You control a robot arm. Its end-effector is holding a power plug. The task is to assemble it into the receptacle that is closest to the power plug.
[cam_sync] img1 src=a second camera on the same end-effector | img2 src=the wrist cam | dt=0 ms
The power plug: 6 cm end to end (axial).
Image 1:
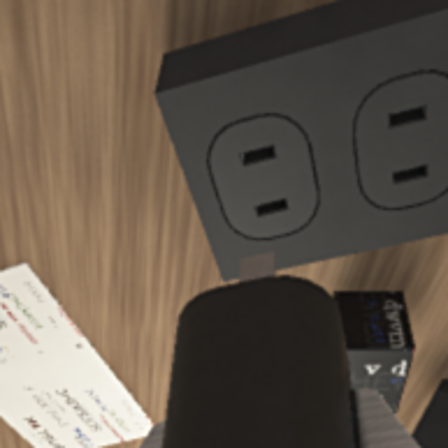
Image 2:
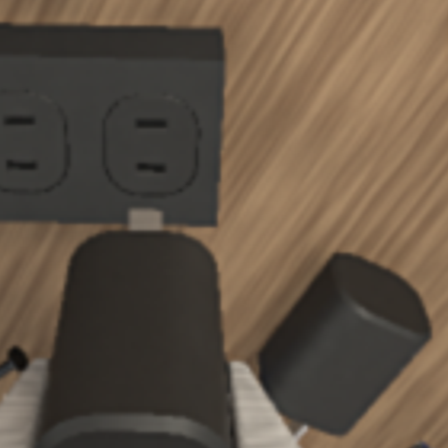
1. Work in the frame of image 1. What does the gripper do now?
It's lined up and straight, so slide it straight in.

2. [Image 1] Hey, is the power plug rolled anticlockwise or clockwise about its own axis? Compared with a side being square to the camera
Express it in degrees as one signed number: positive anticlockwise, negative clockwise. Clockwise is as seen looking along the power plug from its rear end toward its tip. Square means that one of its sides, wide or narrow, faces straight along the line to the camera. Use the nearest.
+14

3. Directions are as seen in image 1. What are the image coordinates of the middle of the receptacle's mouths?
[265, 182]

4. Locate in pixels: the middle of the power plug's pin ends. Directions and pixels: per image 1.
[265, 285]

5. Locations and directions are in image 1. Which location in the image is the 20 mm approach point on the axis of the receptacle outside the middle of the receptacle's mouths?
[265, 233]

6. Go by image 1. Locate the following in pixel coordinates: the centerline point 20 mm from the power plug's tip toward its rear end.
[265, 358]

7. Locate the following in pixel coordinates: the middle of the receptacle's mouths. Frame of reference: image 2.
[151, 147]

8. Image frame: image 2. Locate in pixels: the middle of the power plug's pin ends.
[145, 237]

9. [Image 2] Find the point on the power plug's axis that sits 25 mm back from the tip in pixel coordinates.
[141, 324]

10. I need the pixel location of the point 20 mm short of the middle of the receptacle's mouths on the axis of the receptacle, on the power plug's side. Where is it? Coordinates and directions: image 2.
[148, 193]

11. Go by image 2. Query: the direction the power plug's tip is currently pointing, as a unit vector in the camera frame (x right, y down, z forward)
[0.02, -0.42, 0.91]

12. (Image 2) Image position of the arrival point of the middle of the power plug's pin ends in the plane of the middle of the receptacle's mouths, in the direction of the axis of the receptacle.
[151, 146]

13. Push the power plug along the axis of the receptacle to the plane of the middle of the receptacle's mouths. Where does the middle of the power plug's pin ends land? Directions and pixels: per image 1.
[264, 183]
